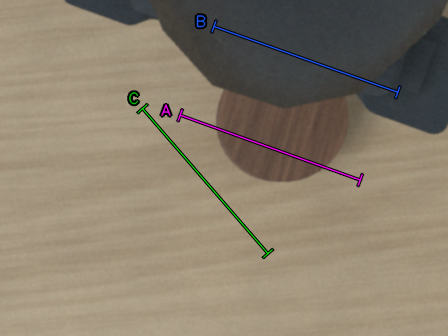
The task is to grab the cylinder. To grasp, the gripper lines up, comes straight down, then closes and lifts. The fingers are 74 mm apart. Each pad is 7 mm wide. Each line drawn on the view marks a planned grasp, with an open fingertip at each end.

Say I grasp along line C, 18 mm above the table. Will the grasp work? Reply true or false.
false
